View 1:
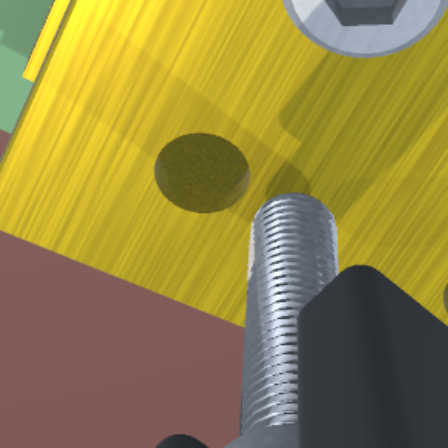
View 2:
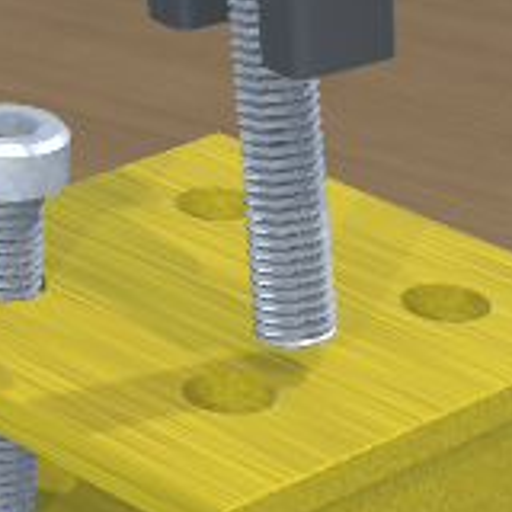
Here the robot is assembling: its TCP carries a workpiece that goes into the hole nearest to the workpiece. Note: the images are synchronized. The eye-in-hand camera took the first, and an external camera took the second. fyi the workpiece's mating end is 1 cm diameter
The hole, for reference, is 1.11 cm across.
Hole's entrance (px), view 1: [202, 173]
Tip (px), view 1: [293, 228]
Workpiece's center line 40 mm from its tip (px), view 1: [291, 437]
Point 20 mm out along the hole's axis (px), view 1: [188, 281]
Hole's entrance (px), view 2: [229, 392]
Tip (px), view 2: [295, 332]
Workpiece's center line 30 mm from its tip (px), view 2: [277, 94]
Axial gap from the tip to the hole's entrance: 4 mm
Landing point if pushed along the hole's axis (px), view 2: [293, 363]
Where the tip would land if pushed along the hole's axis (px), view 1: [294, 208]
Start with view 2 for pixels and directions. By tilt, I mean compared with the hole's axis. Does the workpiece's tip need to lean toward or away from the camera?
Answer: It needs to lean away from the camera.
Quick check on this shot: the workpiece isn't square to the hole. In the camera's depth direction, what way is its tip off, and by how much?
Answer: Toward the camera, 3°
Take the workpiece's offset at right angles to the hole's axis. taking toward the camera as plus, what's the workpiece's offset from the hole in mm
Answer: -9 mm
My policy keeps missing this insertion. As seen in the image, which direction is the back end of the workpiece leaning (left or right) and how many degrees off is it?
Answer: Left, 7 degrees
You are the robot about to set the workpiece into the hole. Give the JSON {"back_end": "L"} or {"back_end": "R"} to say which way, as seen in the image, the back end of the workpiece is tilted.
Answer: {"back_end": "L"}
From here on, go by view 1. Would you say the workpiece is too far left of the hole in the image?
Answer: No
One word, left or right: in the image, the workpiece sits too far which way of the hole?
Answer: right
